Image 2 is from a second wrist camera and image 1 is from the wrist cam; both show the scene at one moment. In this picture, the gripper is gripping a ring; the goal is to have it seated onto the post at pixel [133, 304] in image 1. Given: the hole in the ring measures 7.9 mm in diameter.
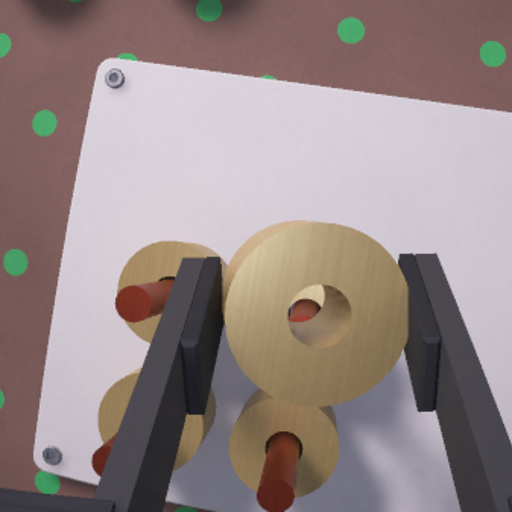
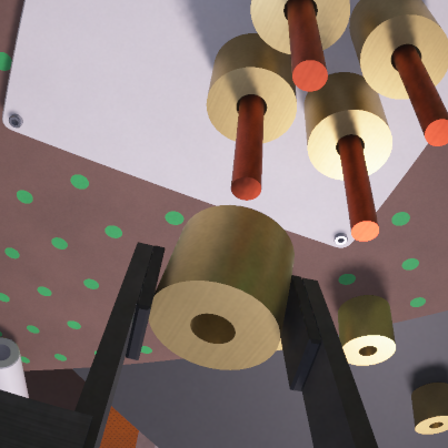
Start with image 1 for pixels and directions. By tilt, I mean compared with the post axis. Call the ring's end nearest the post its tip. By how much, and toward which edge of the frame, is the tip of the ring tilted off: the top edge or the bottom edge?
4° toward the top edge
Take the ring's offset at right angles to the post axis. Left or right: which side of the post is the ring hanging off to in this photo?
right
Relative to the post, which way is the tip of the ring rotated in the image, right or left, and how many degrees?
Left, 9 degrees
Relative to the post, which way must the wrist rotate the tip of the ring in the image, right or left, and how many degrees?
Right, 9 degrees
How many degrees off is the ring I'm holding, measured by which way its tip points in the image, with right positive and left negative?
-9°
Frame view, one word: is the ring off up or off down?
up
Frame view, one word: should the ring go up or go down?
down
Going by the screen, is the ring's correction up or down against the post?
The correction is down on the screen.
